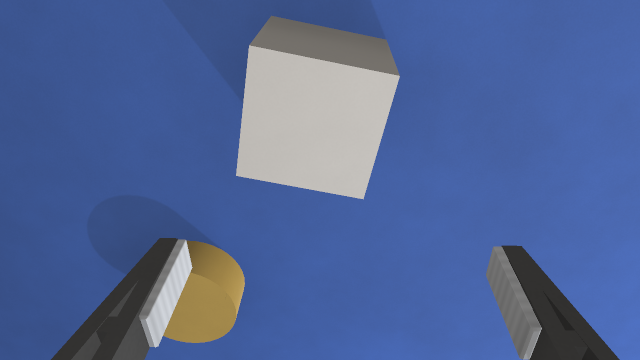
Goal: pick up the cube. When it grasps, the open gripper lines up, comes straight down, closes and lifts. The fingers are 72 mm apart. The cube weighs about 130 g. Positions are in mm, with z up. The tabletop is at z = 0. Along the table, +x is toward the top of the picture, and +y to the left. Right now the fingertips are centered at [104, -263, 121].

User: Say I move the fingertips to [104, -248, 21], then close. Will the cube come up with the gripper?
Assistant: Yes.

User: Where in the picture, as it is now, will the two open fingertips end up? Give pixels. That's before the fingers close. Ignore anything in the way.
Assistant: [224, 101] and [386, 102]

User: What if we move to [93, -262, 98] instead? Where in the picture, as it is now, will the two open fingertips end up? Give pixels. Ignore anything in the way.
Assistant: [215, 227] and [454, 231]
